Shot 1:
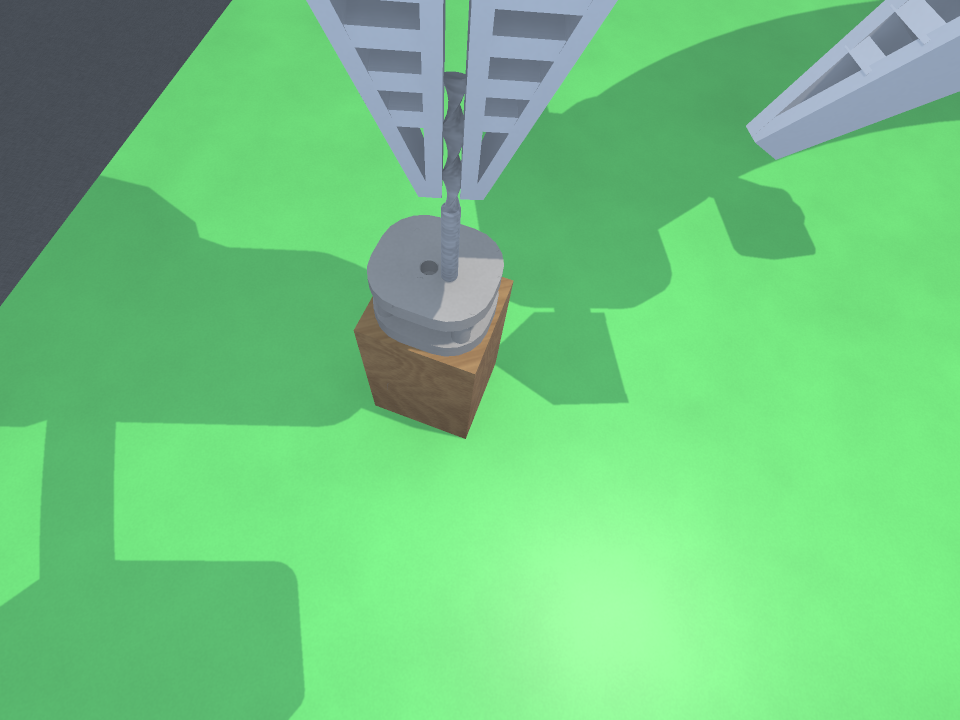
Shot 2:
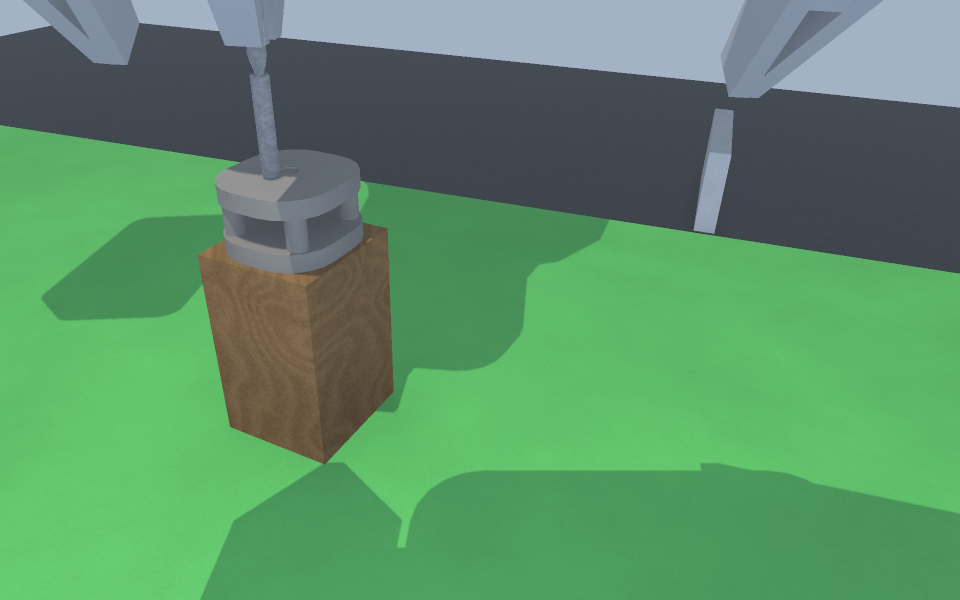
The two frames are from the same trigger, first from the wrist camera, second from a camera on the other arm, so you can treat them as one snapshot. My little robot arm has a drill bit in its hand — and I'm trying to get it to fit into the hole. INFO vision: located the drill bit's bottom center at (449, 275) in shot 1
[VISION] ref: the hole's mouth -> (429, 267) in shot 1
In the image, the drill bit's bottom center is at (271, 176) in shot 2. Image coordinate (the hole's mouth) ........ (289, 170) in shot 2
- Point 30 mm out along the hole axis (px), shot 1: (426, 171)
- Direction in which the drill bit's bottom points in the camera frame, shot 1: [-0.07, 0.45, 0.89]
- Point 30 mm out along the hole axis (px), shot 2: (274, 37)

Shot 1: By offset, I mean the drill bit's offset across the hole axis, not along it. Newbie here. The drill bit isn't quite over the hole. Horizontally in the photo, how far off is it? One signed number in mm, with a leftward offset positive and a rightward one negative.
-5 mm
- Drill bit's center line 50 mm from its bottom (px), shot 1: (454, 85)
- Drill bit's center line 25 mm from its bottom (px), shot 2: (258, 64)
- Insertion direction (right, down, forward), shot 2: [-0.03, 0.86, 0.51]

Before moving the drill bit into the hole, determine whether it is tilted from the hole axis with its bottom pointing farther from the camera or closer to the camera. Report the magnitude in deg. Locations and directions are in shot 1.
0 deg

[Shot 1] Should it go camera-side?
No.

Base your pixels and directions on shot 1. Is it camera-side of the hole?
Yes.
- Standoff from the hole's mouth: 0 mm
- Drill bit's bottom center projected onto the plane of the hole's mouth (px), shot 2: (271, 177)
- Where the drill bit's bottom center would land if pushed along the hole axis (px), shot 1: (449, 276)

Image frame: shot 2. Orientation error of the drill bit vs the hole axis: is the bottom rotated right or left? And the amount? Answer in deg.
0 deg
